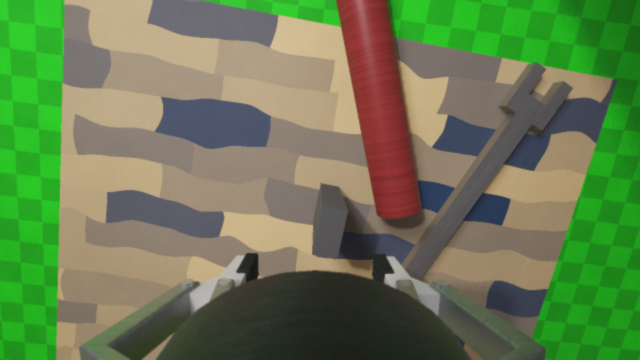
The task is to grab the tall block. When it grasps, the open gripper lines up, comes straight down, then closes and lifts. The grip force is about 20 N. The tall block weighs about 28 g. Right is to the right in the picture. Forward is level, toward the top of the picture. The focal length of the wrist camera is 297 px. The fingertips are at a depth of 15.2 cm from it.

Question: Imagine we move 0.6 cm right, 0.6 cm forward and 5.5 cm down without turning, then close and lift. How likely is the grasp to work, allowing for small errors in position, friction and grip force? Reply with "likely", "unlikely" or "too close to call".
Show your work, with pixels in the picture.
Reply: Open fingertips: (282, 220) and (367, 220)
Their height above the table: 3.5 cm
Way in: clear.
The fingers overlap it by 3.4 cm from their tips.
Width at the pads: 1.6 cm
Once gripped, the pads press on it head-on.
Weight: about 28 g
Center of mass: (327, 215), 0.3 cm horizontally from the middle of where it's gripped
The pads can hold that.
Answer: likely

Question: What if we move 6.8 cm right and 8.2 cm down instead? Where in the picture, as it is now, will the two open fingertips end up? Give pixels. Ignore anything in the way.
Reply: (365, 216) and (439, 217)

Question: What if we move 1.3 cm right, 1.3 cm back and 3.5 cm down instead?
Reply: (290, 258) and (381, 259)

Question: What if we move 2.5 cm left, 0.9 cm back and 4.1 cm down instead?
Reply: (232, 249) and (321, 250)

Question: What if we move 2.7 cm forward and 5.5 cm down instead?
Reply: (272, 190) and (358, 191)

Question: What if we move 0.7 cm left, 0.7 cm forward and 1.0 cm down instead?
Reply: (249, 244) and (357, 245)

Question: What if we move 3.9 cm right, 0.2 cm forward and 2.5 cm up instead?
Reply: (338, 285) and (473, 286)

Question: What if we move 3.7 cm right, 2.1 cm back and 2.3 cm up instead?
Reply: (334, 331) and (462, 331)
